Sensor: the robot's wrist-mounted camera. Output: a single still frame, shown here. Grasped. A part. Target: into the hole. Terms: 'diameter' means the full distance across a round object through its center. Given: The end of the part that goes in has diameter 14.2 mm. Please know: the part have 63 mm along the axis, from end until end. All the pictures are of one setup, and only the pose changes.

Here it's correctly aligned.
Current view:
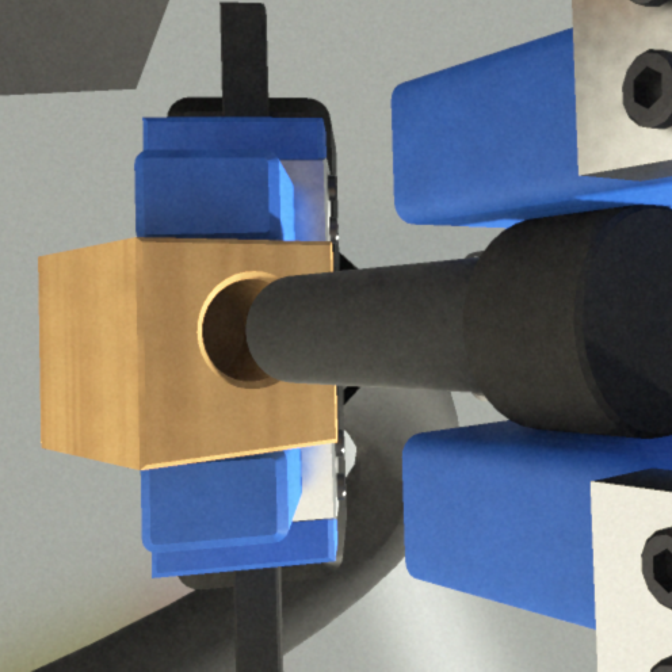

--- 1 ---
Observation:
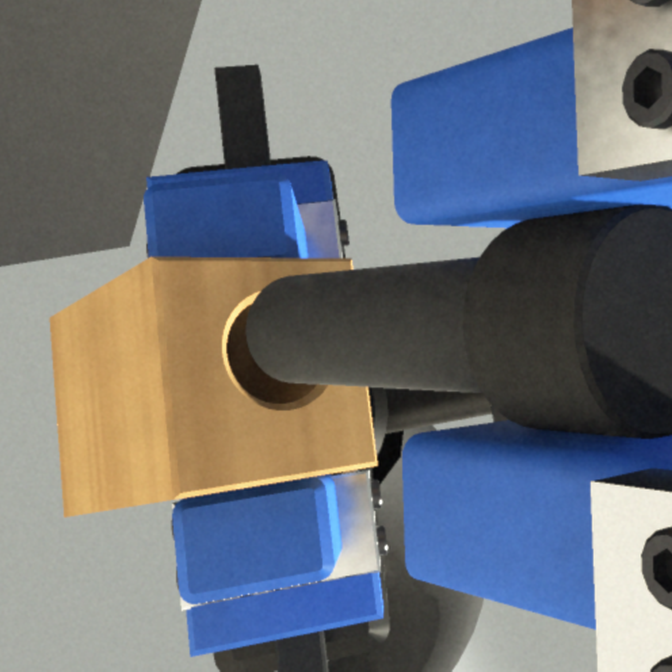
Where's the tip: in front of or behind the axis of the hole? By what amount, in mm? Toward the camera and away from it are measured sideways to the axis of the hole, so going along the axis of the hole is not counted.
Behind, 0.9 mm
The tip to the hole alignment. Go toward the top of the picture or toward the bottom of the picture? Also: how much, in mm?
Down, 1.8 mm
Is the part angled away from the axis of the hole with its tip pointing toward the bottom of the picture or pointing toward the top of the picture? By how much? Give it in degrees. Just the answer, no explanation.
Up, 9°
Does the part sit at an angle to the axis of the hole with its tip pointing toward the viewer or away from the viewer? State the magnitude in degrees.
Away, 3°
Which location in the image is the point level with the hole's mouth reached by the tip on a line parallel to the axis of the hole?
(283, 334)

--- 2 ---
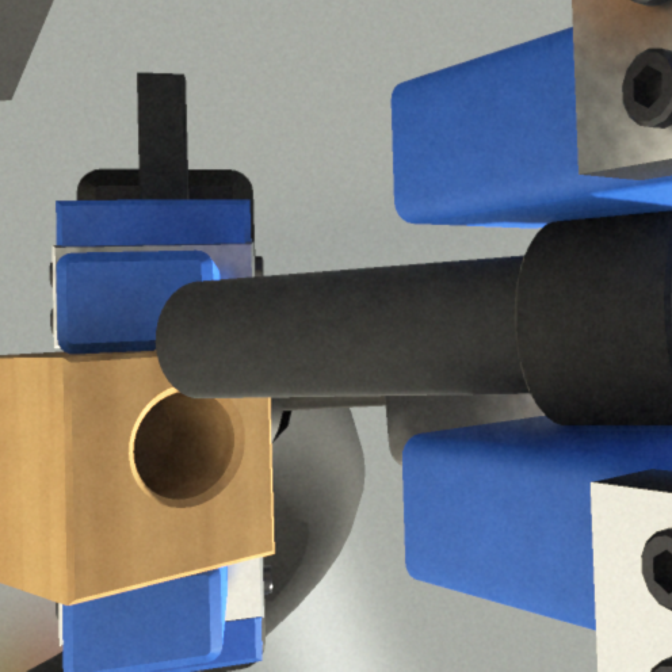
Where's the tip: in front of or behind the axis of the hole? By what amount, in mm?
In front, 8.0 mm
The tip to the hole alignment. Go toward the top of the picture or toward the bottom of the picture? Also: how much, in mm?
Down, 13.3 mm
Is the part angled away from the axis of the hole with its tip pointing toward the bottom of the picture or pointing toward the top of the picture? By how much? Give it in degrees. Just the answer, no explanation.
Down, 2°
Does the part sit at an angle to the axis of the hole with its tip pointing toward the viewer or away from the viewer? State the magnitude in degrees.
Toward, 14°
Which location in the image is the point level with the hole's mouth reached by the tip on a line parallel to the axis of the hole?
(142, 341)

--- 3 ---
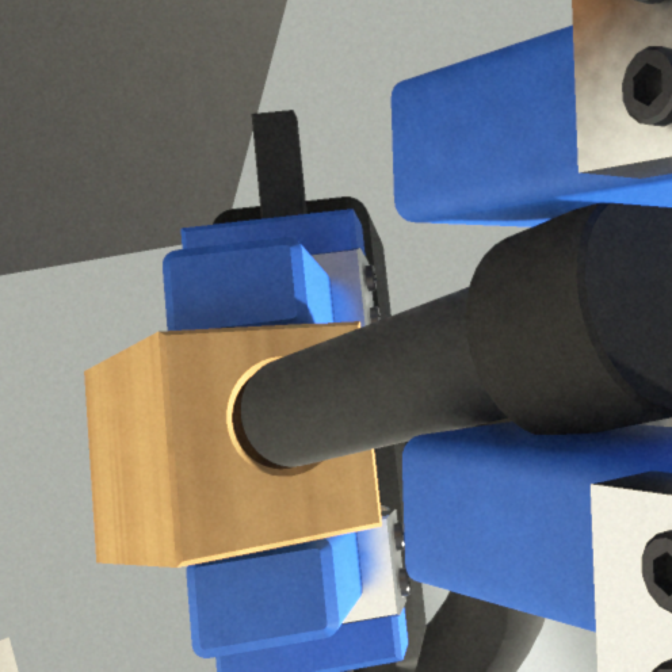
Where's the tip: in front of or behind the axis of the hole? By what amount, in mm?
In front, 2.7 mm
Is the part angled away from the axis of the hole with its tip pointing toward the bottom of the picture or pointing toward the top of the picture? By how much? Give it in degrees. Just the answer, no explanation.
Down, 2°
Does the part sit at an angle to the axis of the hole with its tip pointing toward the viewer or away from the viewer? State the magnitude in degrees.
Toward, 8°
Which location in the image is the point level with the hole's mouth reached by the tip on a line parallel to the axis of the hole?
(267, 417)

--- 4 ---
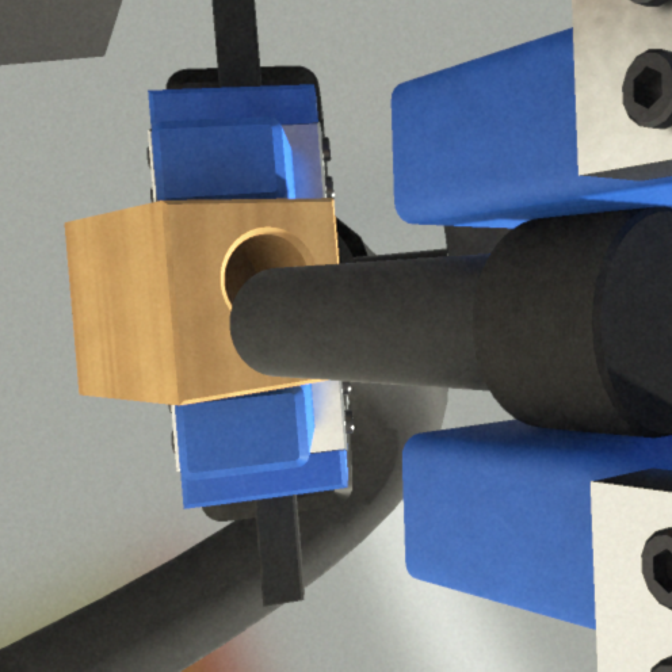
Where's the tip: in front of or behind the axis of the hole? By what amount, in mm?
In front, 12.6 mm
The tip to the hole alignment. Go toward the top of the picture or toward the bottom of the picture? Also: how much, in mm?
Up, 6.1 mm
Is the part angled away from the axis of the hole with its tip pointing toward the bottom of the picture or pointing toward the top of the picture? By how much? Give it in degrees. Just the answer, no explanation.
Up, 1°
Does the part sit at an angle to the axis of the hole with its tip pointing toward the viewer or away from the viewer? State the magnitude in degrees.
Toward, 2°
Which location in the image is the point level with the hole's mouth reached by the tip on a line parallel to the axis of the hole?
(194, 323)

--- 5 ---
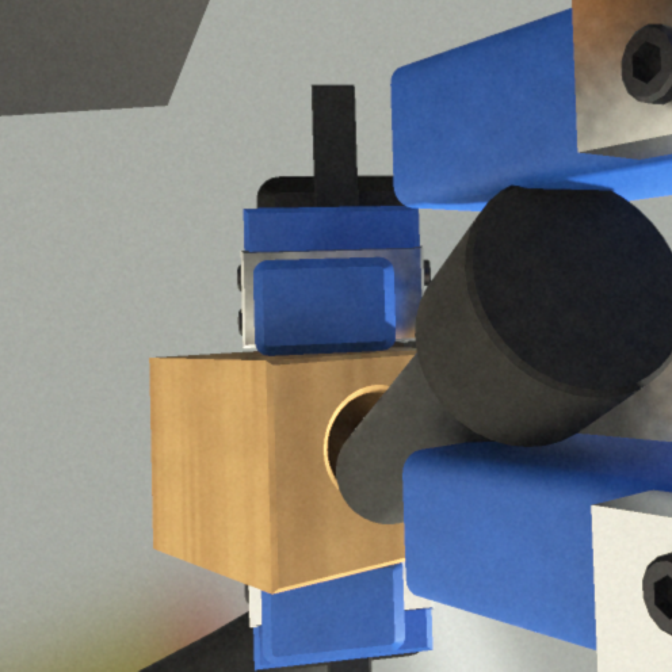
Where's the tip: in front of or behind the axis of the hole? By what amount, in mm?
In front, 0.8 mm
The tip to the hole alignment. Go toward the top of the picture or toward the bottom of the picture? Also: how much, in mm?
Up, 3.4 mm
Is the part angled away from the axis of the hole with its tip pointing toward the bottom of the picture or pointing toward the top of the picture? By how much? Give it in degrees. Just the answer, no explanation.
Down, 17°
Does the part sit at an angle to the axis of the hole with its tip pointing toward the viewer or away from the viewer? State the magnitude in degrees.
Away, 21°
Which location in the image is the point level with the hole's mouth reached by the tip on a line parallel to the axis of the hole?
(367, 468)

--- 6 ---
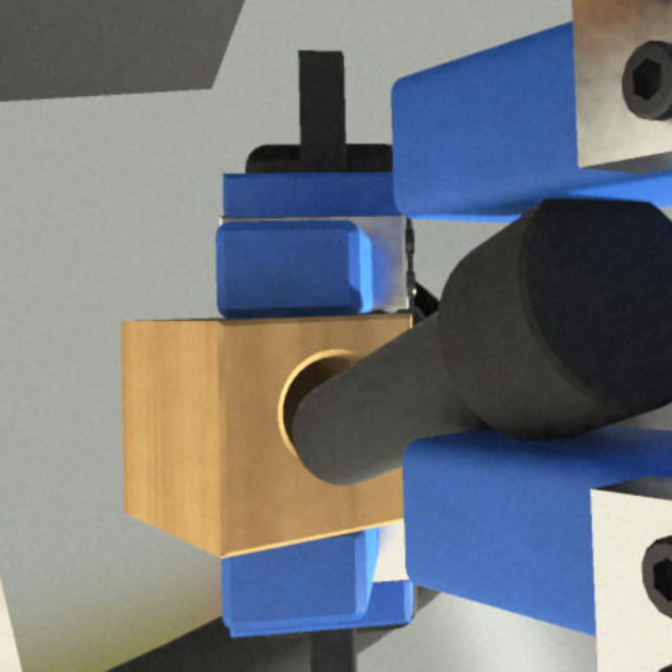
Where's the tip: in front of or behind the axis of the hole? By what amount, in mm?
In front, 0.2 mm
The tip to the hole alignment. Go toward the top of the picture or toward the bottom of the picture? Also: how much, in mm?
Up, 2.8 mm
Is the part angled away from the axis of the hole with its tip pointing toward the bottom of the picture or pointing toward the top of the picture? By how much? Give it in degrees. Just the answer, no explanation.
Down, 14°
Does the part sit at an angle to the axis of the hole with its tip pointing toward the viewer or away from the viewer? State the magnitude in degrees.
Away, 9°
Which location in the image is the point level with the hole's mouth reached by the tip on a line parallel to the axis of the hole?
(330, 429)

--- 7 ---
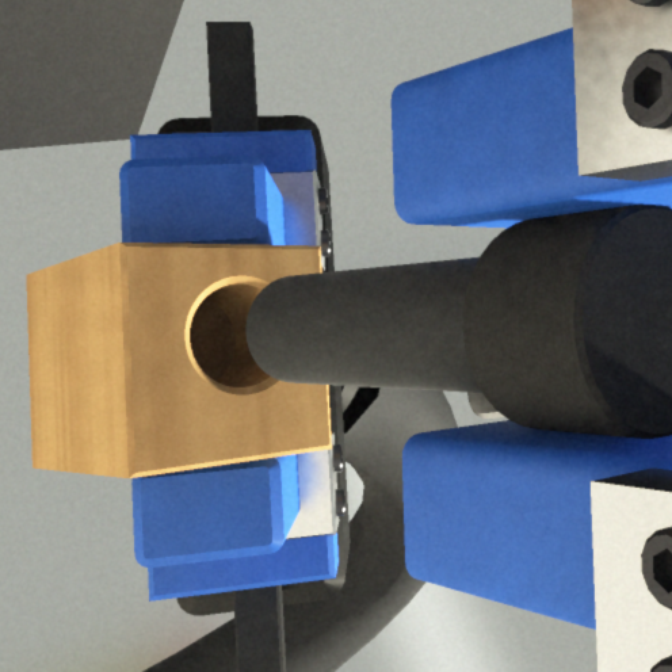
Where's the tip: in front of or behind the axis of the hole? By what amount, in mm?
Behind, 1.9 mm
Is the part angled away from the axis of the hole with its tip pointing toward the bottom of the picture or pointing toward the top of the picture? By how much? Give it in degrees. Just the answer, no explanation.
Up, 3°
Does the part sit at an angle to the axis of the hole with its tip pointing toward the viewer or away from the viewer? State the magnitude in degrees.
0°
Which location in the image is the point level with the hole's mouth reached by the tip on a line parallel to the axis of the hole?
(257, 334)
